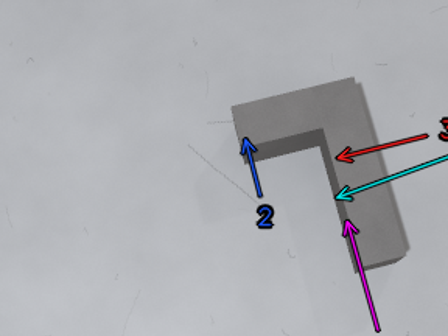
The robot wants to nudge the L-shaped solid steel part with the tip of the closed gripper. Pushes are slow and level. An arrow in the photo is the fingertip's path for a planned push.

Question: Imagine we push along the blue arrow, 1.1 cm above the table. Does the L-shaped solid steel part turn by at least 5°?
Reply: Yes.
